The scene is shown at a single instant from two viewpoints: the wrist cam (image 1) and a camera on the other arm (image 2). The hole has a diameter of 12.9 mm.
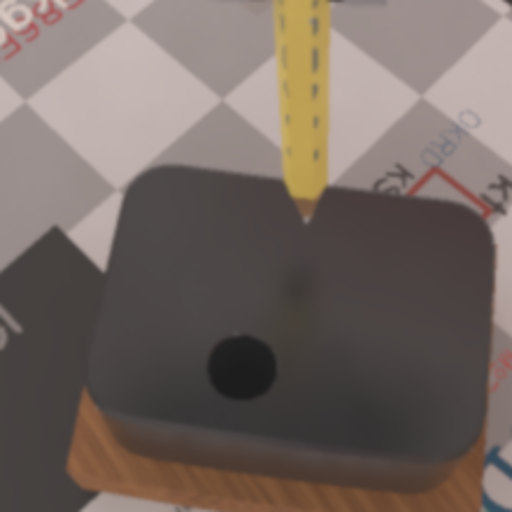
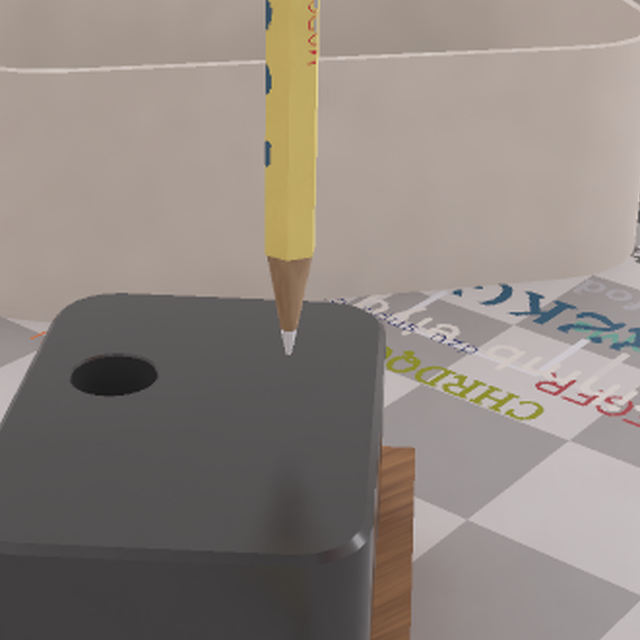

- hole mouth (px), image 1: (242, 366)
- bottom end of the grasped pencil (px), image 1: (306, 220)
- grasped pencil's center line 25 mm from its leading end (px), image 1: (305, 154)
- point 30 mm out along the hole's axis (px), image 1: (237, 310)
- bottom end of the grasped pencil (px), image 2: (288, 353)
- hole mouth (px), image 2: (114, 374)
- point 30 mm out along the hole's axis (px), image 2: (104, 188)
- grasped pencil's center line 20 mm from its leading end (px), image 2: (290, 222)
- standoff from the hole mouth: 9.1 mm
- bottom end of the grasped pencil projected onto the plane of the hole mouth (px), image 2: (288, 408)
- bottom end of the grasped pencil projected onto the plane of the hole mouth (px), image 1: (305, 240)
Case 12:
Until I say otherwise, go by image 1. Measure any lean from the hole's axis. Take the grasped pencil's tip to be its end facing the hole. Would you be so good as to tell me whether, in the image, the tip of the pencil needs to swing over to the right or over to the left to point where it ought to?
It needs to swing 3° over to the left.
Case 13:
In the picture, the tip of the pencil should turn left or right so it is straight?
left
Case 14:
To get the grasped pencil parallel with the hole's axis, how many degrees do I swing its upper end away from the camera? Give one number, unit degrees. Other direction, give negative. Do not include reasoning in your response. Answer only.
-1
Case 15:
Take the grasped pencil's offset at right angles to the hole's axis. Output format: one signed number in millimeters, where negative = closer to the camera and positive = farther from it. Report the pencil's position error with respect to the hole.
25.7
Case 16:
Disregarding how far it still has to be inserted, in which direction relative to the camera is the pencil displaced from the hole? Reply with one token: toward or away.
away
